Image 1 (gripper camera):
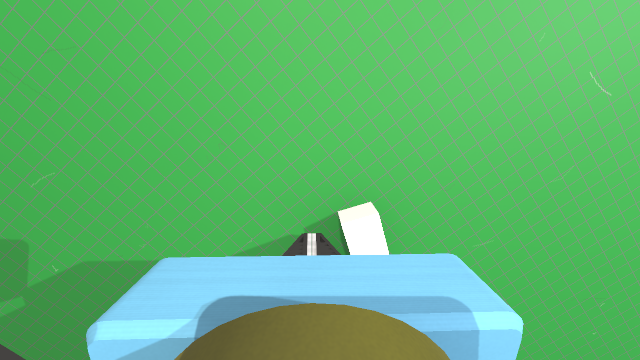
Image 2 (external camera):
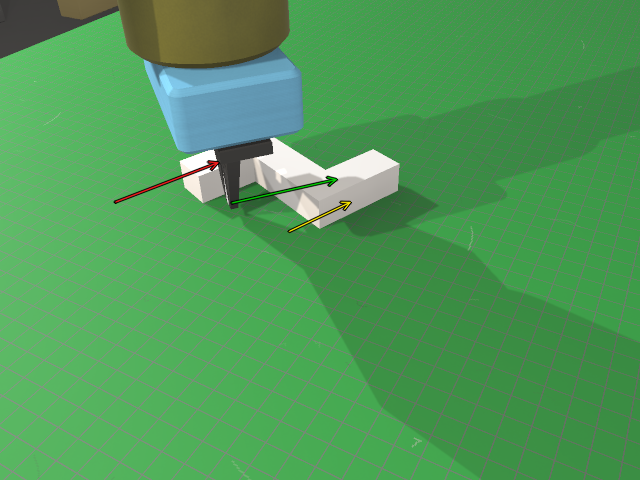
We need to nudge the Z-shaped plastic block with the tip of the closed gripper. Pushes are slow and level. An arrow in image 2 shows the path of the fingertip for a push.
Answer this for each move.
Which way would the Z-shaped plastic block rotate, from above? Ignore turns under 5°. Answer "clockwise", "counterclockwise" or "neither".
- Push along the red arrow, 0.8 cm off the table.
clockwise
